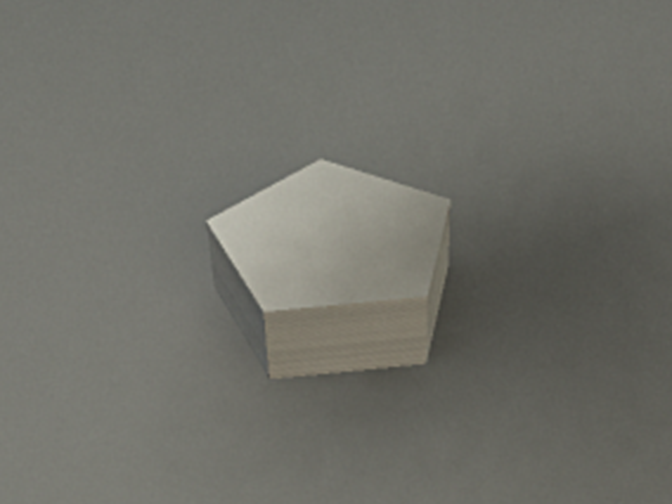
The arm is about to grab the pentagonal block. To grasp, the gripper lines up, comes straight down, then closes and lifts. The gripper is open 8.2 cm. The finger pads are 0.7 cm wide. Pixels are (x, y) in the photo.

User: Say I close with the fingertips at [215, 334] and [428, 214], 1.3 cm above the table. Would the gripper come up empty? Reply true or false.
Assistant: false
